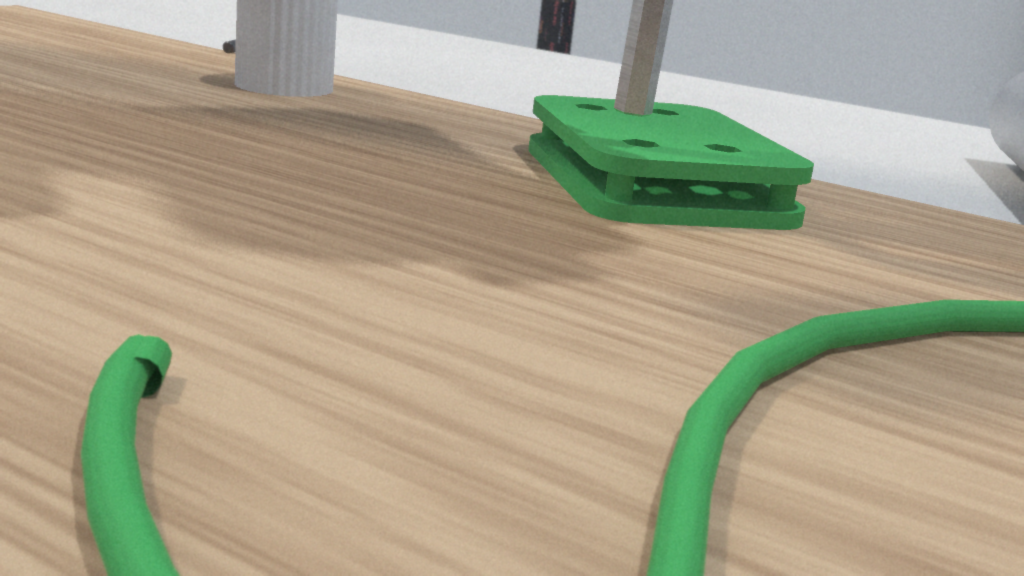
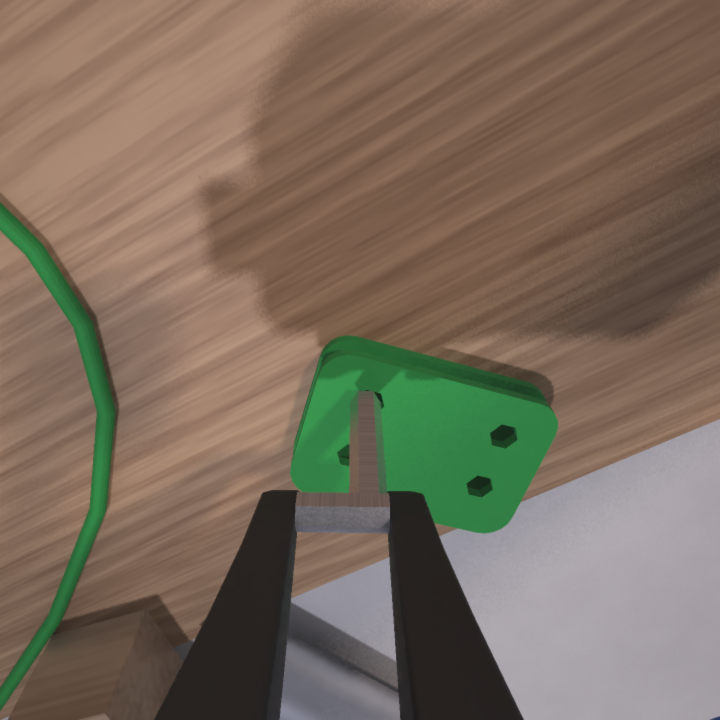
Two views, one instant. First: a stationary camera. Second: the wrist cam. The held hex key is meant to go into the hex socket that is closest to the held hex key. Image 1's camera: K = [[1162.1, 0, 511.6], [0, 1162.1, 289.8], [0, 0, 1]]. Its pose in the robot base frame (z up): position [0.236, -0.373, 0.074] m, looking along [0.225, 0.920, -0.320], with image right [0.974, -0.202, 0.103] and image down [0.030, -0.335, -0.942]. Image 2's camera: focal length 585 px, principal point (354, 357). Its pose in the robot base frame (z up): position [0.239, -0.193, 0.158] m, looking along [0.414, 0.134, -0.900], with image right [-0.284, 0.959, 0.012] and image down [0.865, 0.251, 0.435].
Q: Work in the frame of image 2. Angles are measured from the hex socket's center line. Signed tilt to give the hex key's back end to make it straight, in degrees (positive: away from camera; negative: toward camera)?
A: -3°

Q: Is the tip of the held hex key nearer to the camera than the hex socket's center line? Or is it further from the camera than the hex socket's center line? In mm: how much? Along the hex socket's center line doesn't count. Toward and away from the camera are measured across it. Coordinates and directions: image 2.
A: Nearer, 4 mm

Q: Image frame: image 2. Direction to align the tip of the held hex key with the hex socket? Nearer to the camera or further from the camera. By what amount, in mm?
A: Further, 4 mm

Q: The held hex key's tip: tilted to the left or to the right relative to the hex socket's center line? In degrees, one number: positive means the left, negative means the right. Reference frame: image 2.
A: -1

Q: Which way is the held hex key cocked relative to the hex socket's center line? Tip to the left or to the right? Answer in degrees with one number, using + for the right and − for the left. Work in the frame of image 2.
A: 1

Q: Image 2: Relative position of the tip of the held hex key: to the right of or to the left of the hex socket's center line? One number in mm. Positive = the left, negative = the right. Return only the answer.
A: 1

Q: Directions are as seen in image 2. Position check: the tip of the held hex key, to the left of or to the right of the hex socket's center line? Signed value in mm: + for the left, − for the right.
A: 1

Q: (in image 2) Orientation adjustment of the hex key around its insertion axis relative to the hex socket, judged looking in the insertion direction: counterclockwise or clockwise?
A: clockwise

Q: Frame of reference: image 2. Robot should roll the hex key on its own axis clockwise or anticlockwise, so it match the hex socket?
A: clockwise
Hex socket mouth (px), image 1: (641, 143)
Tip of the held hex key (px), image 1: (632, 113)
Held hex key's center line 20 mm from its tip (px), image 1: (652, 2)
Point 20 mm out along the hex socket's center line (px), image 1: (656, 35)
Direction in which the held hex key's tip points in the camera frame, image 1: [-0.15, 0.94, 0.31]
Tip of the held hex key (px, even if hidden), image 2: (365, 401)
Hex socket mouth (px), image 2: (369, 402)
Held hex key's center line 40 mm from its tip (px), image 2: (369, 525)
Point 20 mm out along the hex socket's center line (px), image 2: (373, 449)
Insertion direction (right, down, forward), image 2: [-0.01, -0.44, 0.90]
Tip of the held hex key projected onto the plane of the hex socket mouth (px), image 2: (364, 389)
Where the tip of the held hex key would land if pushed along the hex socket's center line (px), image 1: (628, 144)
